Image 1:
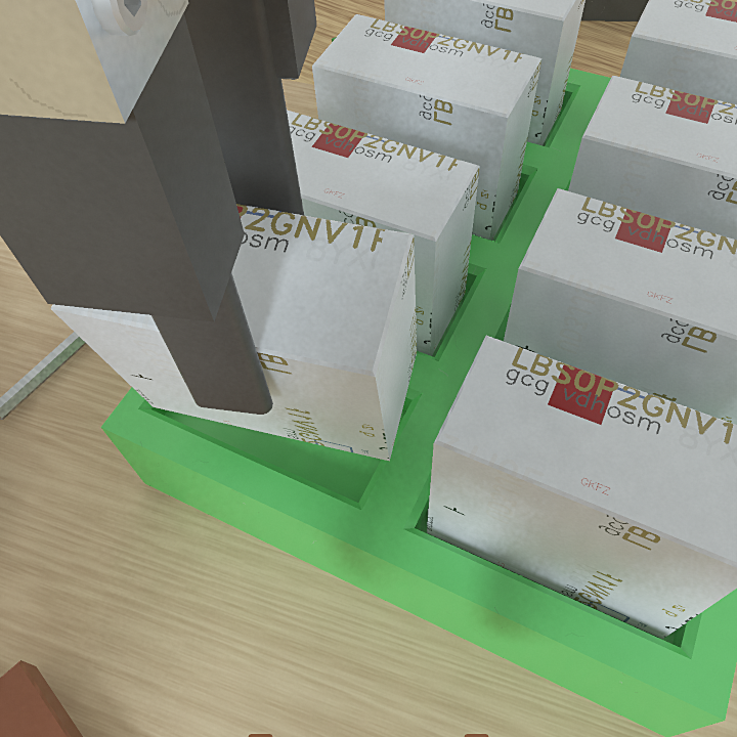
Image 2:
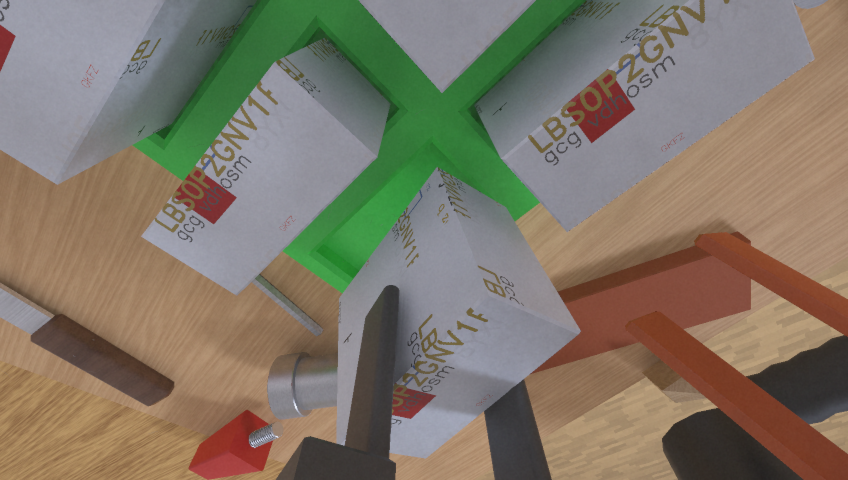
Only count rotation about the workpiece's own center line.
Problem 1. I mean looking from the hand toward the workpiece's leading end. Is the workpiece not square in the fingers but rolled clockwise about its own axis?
Yes

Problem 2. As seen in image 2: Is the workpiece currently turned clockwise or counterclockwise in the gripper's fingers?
Clockwise
